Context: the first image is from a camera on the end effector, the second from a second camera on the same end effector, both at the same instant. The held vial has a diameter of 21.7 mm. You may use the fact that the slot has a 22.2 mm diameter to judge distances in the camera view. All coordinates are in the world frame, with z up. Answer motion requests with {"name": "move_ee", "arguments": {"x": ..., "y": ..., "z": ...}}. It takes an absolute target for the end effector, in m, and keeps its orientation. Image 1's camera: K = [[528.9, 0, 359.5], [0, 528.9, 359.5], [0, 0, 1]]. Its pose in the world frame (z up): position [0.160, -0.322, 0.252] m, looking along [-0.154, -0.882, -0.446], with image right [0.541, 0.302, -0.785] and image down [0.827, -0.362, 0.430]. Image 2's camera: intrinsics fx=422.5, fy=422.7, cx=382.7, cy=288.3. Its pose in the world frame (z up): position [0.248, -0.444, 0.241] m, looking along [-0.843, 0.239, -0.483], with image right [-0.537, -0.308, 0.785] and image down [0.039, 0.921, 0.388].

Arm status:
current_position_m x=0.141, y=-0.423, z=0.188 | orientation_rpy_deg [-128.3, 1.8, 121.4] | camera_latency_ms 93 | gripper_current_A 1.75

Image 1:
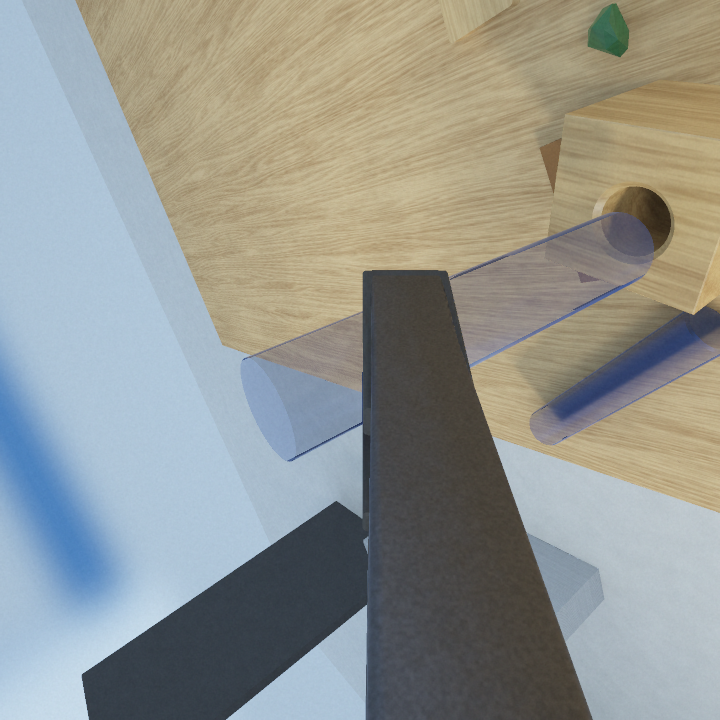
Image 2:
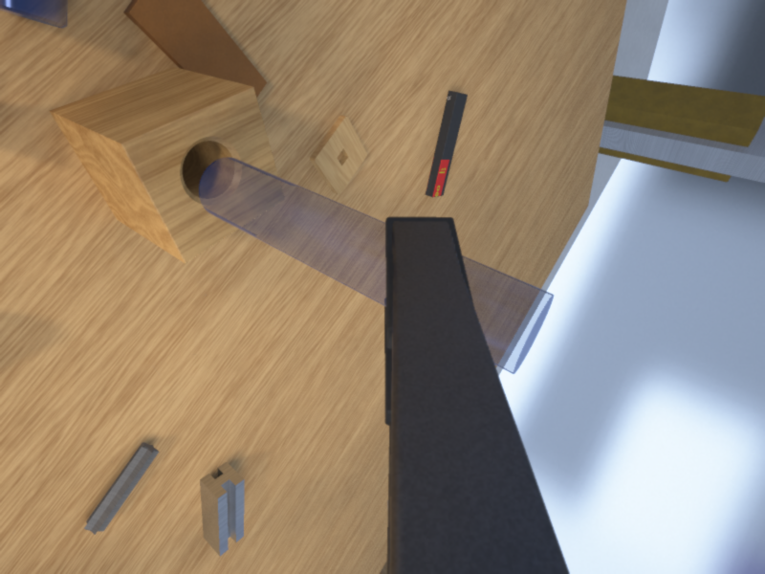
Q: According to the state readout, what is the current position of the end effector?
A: x=0.141, y=-0.423, z=0.188

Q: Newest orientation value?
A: [-128.3, 1.8, 121.4]

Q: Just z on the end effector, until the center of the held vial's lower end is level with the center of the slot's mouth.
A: {"name": "move_ee", "arguments": {"x": 0.141, "y": -0.423, "z": 0.173}}
